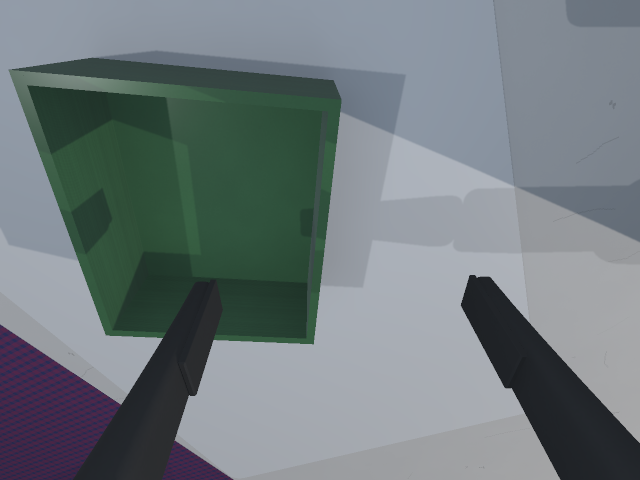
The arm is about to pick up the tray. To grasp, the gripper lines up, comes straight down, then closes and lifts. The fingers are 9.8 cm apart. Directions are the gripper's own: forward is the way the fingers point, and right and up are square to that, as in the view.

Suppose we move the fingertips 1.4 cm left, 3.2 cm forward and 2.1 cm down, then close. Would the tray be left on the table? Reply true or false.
false
